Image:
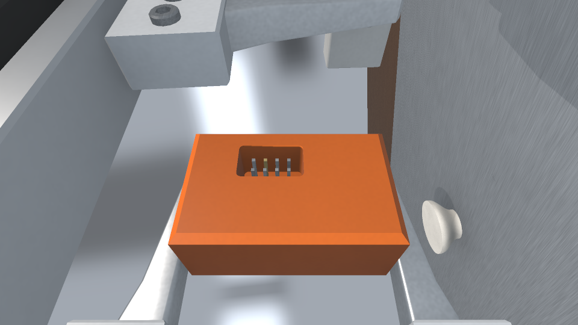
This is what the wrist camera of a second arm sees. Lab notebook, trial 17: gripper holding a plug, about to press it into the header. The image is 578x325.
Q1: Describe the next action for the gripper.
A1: Turn the plug 2 degrees clockwise, as seen from its back end. Move the plug 15.9 mm to the left and 29.1 mm nearer to the camera. Then guide it straight in.
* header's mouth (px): (270, 160)
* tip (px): (350, 59)
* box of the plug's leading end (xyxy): [322, 50, 380, 69]
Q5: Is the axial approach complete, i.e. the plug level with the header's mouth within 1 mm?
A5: no
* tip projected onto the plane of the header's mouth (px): (347, 78)
